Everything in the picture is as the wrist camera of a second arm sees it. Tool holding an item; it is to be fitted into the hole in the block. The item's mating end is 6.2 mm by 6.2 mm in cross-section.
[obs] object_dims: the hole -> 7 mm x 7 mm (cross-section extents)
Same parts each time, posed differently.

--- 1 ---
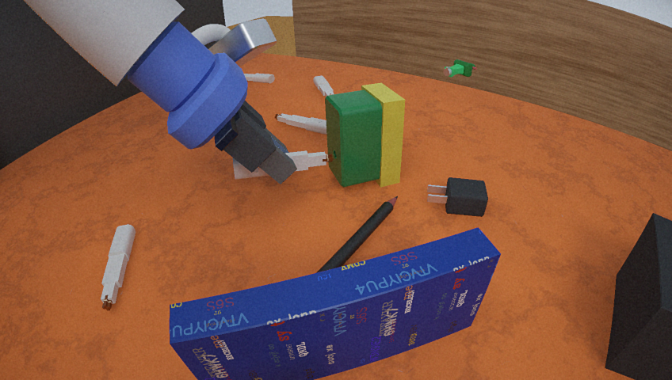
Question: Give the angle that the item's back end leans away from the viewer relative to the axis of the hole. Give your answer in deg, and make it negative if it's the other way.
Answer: 0

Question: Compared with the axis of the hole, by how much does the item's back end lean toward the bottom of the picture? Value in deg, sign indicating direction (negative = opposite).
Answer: -6

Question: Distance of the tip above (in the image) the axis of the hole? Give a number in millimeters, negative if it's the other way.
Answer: -2

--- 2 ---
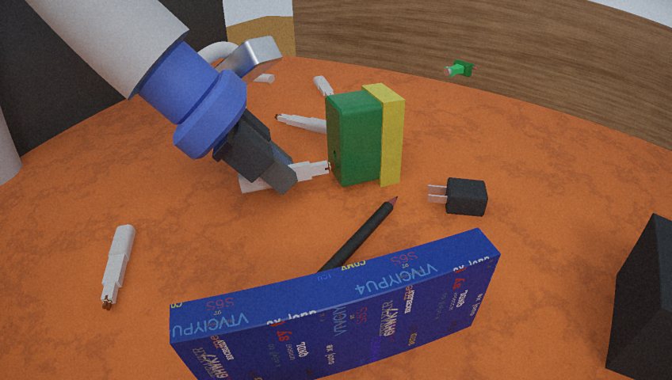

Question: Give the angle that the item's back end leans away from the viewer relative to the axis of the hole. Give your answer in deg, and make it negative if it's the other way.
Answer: 7

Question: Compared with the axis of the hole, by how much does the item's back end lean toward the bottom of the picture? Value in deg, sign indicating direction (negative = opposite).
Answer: -2

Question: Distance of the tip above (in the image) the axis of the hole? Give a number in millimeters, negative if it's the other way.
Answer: -9

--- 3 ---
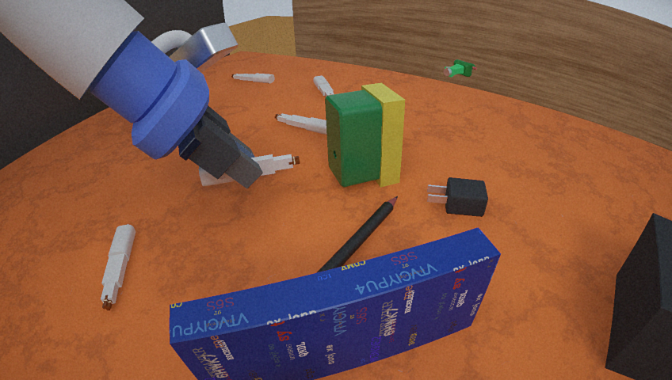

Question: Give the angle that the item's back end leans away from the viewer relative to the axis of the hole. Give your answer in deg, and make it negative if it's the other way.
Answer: 5

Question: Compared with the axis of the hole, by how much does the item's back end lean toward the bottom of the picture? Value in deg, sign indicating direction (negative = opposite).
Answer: -3

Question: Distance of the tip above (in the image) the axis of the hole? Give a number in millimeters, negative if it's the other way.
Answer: 2

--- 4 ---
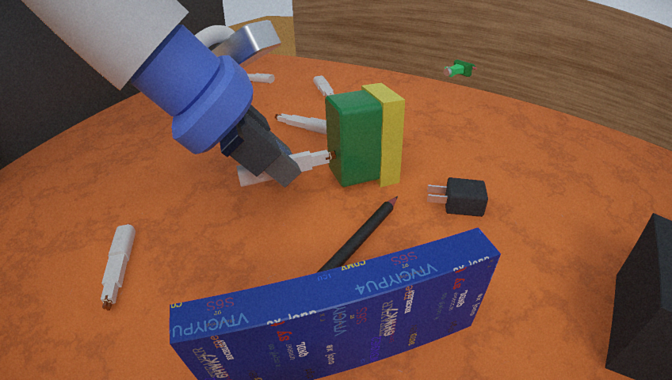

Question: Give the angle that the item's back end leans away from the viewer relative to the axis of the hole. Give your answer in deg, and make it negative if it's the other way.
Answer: 0

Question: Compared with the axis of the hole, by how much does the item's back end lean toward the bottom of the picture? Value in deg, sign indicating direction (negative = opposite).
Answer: 0

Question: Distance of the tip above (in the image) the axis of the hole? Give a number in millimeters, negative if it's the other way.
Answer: 0

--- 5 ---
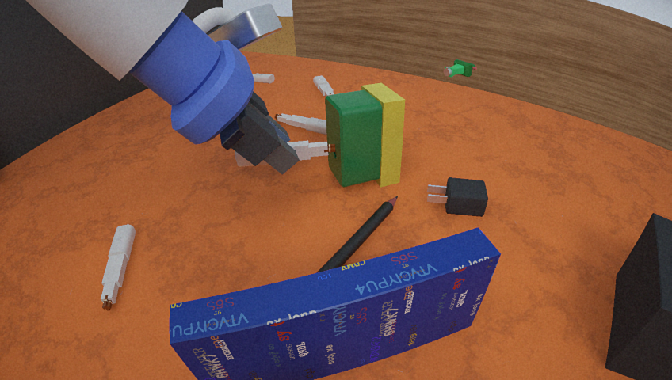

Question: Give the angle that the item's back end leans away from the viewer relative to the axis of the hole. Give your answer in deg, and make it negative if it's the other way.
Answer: 18

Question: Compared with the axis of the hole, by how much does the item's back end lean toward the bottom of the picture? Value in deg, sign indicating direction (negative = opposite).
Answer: -7

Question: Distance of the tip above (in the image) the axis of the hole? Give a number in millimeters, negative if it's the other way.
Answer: 5

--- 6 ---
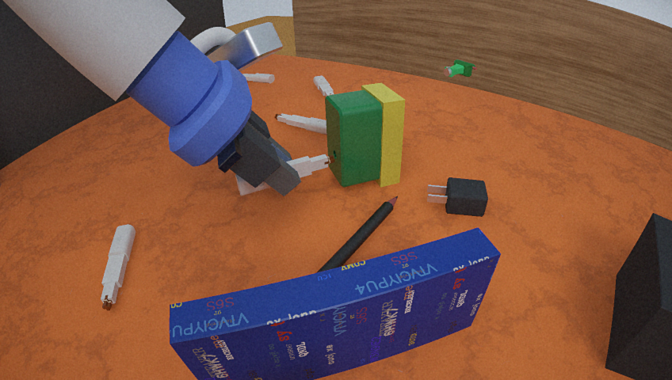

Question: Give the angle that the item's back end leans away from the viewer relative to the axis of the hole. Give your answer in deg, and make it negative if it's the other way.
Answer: -5

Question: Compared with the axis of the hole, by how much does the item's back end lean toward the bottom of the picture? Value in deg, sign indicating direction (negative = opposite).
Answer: 3

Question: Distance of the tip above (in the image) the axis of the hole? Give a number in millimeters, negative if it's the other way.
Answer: -3

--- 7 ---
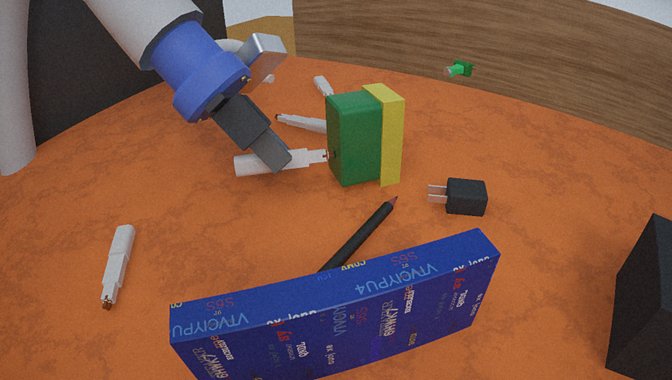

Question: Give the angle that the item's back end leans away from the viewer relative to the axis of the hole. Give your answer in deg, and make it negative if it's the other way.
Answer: 9

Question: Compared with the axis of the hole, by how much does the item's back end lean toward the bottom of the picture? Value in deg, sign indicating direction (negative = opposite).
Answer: -5

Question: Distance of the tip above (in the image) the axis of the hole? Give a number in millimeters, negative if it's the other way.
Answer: 1

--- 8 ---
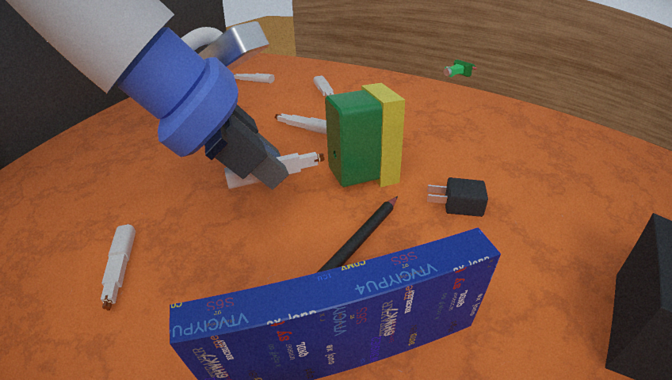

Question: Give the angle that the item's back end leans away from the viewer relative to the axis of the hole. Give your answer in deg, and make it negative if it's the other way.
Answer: 0

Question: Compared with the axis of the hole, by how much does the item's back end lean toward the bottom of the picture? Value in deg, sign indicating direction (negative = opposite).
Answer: 0

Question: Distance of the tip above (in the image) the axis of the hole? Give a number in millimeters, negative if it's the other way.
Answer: 0
